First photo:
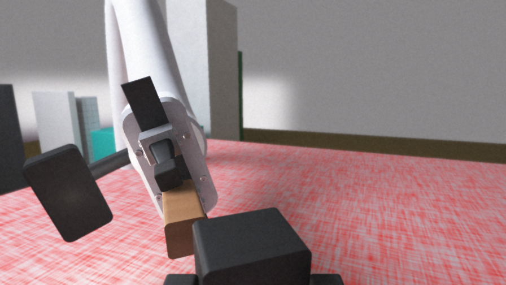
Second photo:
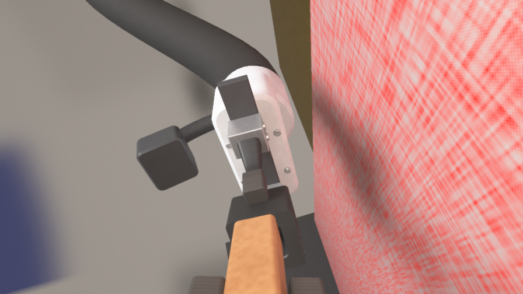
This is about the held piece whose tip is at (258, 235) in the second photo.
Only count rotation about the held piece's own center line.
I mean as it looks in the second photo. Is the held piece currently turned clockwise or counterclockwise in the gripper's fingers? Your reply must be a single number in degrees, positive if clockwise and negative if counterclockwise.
-15
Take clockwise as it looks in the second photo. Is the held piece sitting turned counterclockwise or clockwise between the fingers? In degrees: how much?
counterclockwise, 15 deg
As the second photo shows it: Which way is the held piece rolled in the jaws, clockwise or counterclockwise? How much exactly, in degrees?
counterclockwise, 15 deg
